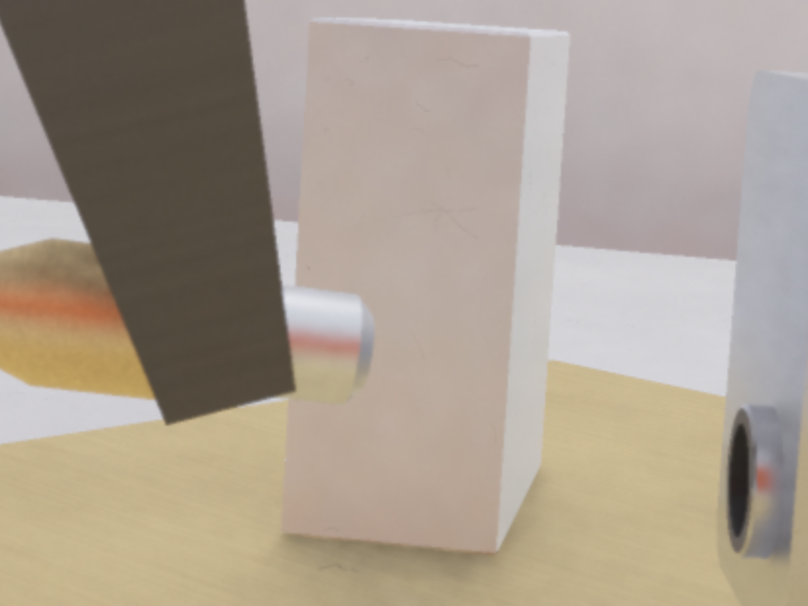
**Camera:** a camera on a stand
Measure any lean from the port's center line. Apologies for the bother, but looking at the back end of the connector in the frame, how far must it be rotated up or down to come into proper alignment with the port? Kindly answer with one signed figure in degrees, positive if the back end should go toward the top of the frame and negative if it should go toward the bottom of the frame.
-4°

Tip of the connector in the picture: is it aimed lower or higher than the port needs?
lower

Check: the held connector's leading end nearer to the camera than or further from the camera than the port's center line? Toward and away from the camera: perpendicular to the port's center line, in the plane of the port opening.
nearer

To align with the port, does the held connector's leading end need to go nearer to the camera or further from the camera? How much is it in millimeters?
further, 6.8 mm

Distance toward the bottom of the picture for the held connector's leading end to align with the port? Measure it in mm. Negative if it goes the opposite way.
12.6

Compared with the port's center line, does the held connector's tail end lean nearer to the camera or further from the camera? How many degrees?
nearer, 12 degrees

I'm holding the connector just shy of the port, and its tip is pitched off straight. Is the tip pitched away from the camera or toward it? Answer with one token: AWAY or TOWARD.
AWAY
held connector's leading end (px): (365,351)
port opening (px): (739,480)
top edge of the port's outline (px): (741,423)
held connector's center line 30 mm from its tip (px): (99,318)
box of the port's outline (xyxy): [729, 423, 750, 537]
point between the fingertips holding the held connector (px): (223,367)
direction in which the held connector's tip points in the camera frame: [0.95, 0.15, 0.27]
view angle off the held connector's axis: 79 degrees
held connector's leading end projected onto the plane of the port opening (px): (754,373)
